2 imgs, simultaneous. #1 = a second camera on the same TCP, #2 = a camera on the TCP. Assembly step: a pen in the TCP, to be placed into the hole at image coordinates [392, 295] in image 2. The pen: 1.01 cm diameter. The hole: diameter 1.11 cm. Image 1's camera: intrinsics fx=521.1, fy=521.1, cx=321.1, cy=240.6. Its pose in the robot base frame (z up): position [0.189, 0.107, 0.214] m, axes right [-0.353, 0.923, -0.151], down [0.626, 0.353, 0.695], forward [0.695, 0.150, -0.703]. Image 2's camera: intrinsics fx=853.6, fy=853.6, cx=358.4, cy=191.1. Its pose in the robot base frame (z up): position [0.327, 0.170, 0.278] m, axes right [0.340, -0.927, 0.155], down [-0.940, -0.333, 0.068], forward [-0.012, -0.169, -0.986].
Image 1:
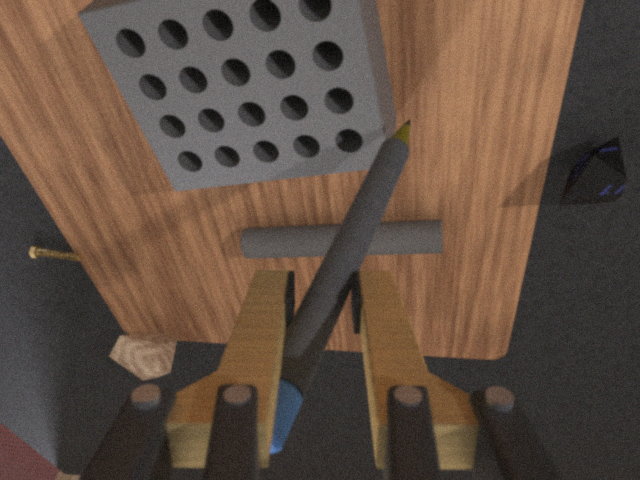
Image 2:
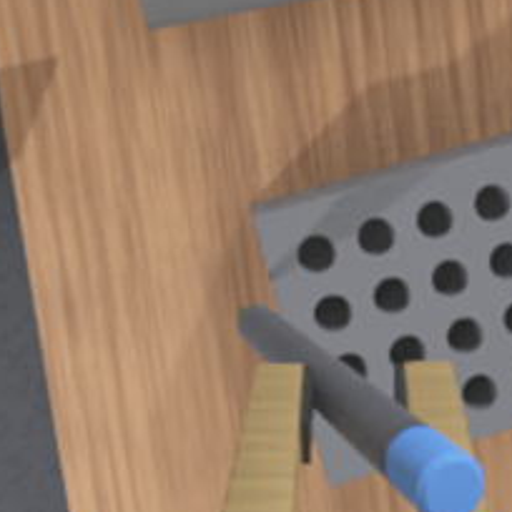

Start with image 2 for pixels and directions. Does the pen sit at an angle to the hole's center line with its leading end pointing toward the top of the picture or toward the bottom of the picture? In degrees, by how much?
0 degrees

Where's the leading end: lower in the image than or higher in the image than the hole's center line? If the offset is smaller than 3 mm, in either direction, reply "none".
none

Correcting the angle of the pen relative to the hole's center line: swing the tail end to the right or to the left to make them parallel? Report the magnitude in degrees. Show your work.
Leading end at (238, 308)
50 mm back along its center line: (289, 351)
If it were straight, that would be at (242, 355)
The difference has a component of 47.0 px to the right
At about 4.6 px/mm, that's 47.0 / 4.6 = 10.2 mm
Its tail end leans asin(10.2 / 50) = 12° that way, so its leading end points to the left
Answer: left, 12 degrees
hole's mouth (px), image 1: (294, 107)
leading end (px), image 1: (409, 120)
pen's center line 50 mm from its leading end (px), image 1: (370, 203)
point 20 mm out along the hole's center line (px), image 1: (283, 136)
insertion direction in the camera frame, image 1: [0.15, -0.69, 0.70]
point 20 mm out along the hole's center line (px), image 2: (406, 309)
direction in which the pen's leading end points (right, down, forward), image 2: [-0.35, -0.06, 0.93]
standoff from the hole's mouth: 4.0 mm
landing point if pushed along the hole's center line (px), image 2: (238, 305)
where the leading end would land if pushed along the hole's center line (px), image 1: (409, 115)

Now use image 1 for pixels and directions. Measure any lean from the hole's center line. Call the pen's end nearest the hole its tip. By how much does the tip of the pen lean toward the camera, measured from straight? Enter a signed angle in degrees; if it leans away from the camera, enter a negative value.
2°

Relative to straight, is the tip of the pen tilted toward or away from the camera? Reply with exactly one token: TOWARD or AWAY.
TOWARD
